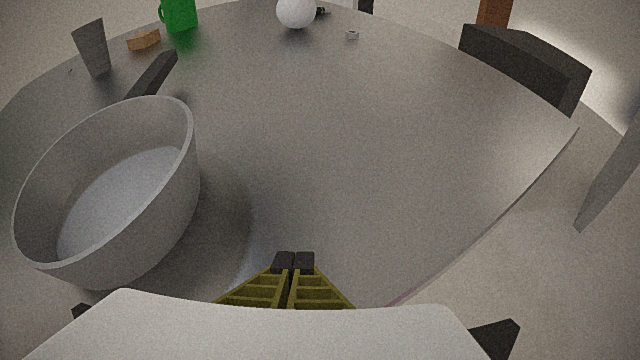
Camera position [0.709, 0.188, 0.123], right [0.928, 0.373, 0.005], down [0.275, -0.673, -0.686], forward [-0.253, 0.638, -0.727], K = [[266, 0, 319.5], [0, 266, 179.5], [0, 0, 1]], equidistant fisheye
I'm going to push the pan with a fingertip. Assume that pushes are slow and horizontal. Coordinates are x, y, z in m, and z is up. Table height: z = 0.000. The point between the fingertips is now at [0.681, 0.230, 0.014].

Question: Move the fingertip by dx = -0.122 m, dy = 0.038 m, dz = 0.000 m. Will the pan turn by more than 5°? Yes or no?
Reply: Yes
